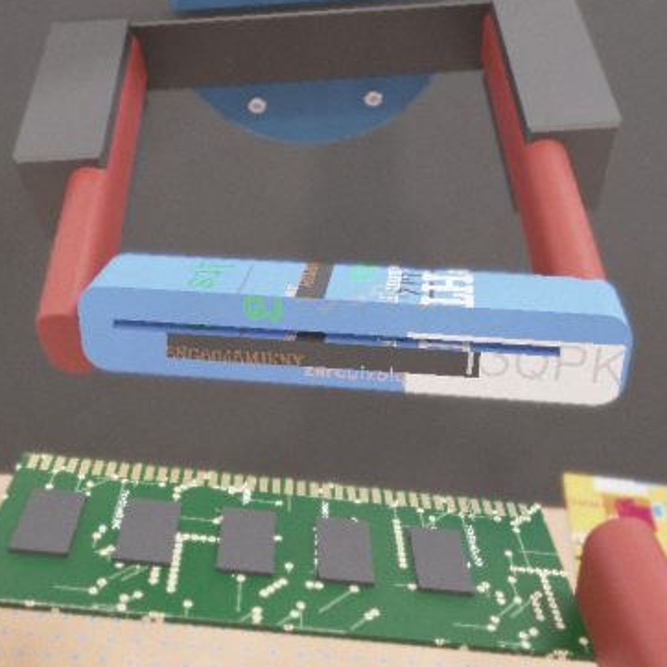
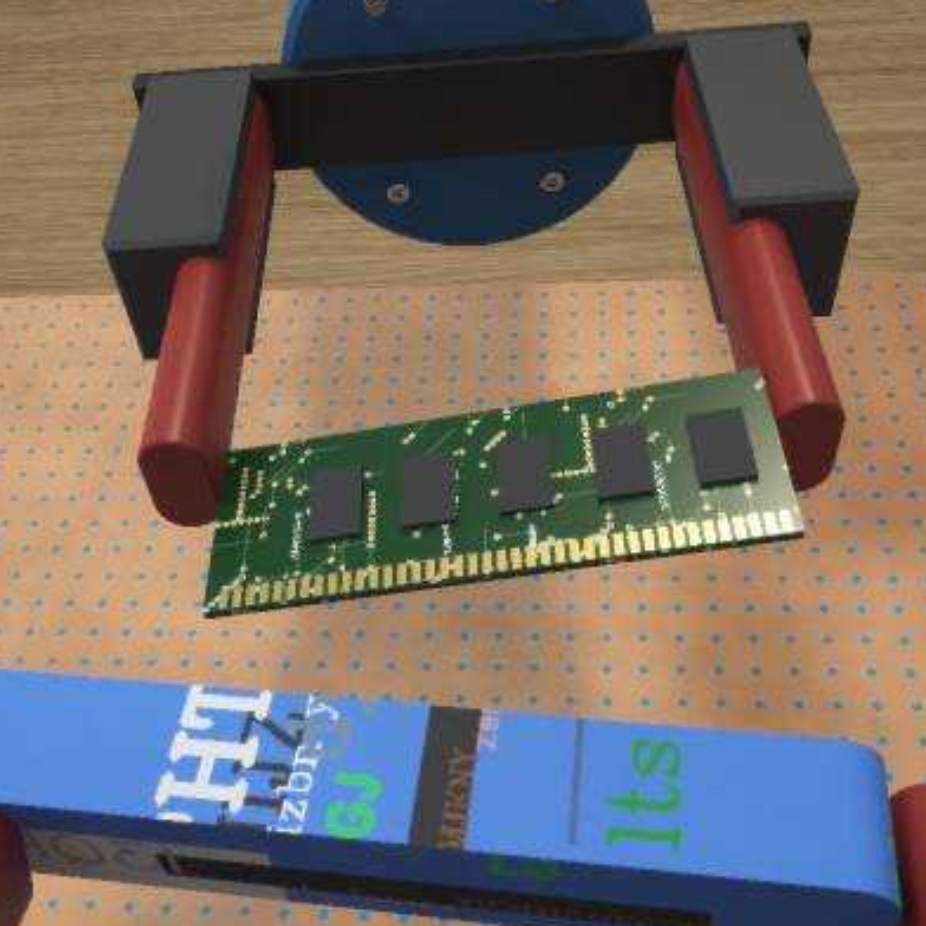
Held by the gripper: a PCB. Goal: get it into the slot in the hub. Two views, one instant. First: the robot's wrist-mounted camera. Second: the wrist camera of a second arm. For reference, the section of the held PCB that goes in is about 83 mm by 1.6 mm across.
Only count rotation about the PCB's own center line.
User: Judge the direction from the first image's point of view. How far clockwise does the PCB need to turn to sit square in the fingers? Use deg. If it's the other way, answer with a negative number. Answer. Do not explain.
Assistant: -7.5
